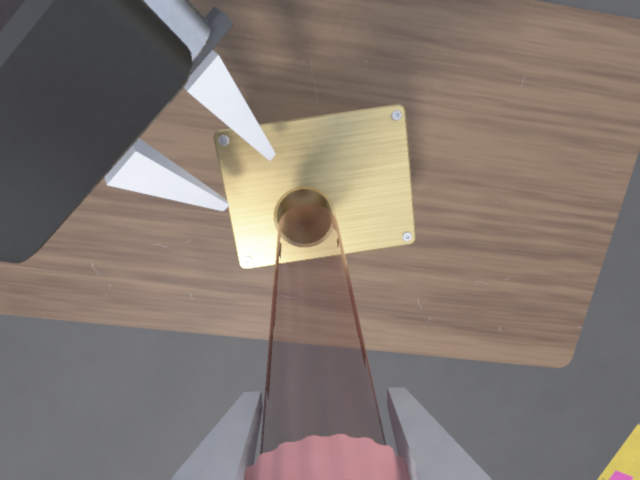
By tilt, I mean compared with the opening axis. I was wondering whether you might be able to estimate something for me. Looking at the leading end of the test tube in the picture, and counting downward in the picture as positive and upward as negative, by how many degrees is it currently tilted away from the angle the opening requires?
-16°
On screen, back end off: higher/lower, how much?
Lower, 16°
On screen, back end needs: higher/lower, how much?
Higher, 16°
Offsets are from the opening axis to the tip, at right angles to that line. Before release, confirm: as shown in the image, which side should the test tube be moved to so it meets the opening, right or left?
Left
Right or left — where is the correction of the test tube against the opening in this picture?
Left
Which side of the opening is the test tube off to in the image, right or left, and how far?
Right, 1.1 mm
